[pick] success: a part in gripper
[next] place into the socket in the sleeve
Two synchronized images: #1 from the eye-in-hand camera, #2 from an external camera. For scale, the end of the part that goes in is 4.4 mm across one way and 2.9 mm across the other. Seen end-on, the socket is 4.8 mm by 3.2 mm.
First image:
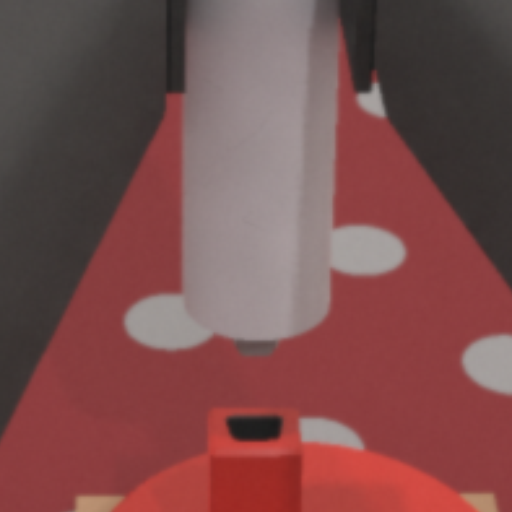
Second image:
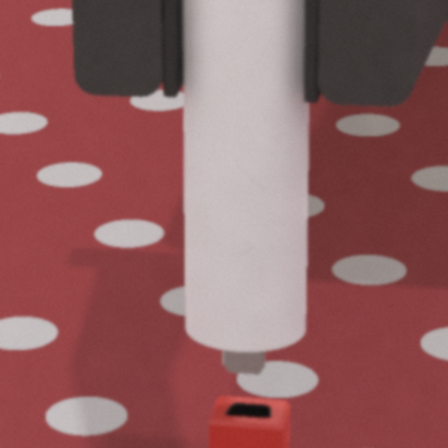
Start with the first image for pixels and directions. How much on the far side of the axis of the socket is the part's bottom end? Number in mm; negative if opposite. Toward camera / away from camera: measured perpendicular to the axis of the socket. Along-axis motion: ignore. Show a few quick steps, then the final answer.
The first image: bottom at (255, 348), socket at (255, 428)
The second image: bottom at (245, 369), socket at (249, 410)
Let g be the gap along the axis, d the offset away from the first image's camera, and s the offset to the right in the first image
s ≈ -0.1 mm
In the first image it looks 6.6 mm out along the axis: 0.79 g + 0.62 d = 6.6
In the second image it looks 4.3 mm out along the axis: 0.89 g - 0.46 d + 0.09 s = 4.3
Solving: g = 6.2 mm, d = 2.7 mm
Answer: 2.7
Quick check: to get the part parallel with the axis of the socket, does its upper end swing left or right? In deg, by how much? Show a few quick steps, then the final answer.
Bottom at (255, 348)
30 mm back along its center line: (261, 35)
If it were straight, that would be at (261, 35)
The difference has a component of 0.0 px left
At about 12.67 px/mm, that's 0.0 / 12.67 = 0.0 mm
Its upper end leans asin(0.0 / 30) = 0° that way
Answer: 0°
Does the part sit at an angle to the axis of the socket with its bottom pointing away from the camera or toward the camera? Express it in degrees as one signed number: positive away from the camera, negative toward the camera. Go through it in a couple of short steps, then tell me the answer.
Bottom at (255, 348)
30 mm back along its center line: (261, 35)
If it were straight, that would be at (261, 35)
The difference has a component of 0.0 px toward the camera
At about 5.74 px/mm, that's 0.0 / 5.74 = 0.0 mm
Its upper end leans asin(0.0 / 30) = 0° that way
Answer: 0
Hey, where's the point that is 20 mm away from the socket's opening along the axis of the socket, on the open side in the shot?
(258, 229)
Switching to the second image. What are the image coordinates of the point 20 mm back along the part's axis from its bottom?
(245, 192)
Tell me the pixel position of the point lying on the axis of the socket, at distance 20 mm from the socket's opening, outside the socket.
(250, 238)
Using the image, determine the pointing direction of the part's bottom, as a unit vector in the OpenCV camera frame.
[0.06, 0.91, 0.42]
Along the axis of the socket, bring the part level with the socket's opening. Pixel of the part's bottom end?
(245, 422)
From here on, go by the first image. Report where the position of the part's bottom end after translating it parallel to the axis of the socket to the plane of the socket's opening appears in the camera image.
(254, 407)
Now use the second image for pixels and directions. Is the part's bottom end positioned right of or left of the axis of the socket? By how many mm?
0.5 mm left
